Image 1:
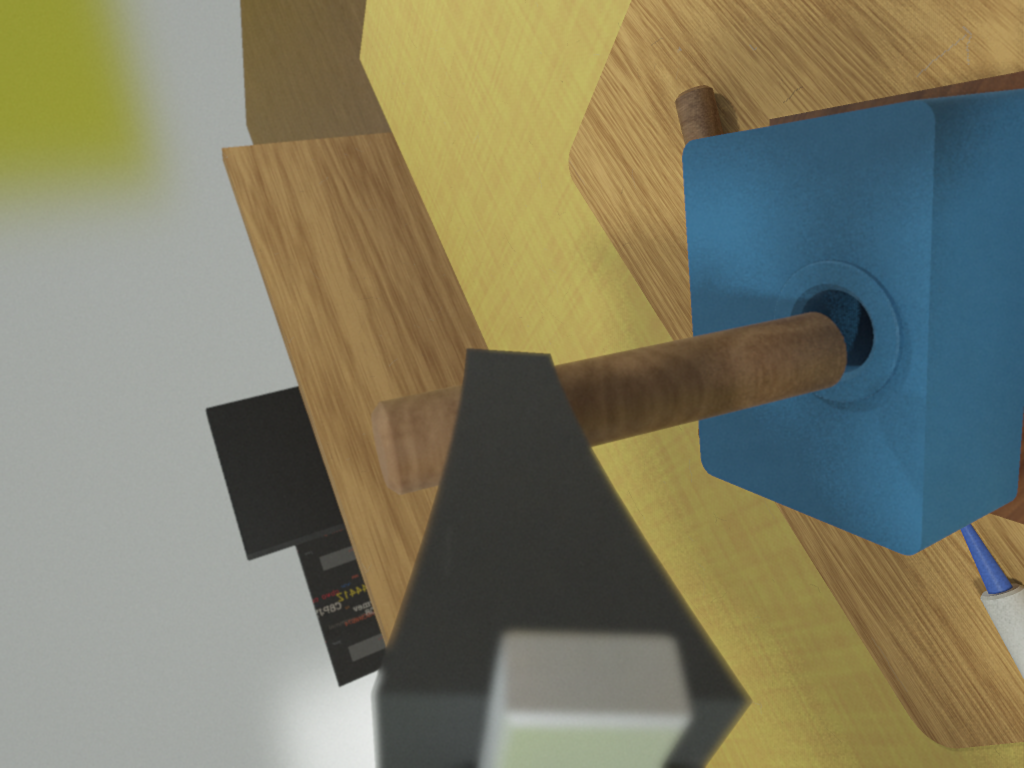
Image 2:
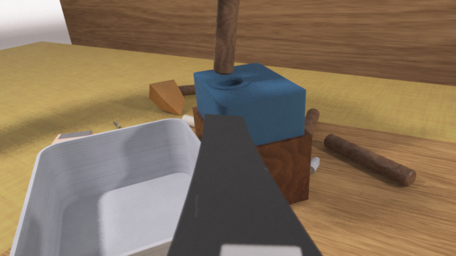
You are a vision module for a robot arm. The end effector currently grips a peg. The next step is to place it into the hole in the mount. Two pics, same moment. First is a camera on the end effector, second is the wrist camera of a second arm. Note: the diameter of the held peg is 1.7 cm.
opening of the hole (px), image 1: [829, 333]
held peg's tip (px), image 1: [822, 349]
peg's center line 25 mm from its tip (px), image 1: [726, 371]
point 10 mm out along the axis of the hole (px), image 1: [799, 342]
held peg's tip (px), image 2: [223, 72]
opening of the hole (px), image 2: [229, 81]
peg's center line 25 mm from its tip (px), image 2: [225, 42]
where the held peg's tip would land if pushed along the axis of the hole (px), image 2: [223, 82]
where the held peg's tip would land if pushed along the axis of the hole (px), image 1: [849, 340]
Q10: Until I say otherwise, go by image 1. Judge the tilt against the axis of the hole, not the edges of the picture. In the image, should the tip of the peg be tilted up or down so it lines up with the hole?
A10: up
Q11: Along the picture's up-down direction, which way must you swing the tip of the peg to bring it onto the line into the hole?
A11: Upward
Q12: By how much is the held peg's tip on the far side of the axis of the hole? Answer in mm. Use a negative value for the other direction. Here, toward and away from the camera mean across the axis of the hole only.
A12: -4
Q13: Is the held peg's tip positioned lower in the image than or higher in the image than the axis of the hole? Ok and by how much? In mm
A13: 3 mm lower
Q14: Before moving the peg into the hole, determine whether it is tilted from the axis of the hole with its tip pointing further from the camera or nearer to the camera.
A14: nearer
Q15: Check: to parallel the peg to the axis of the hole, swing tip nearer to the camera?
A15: no
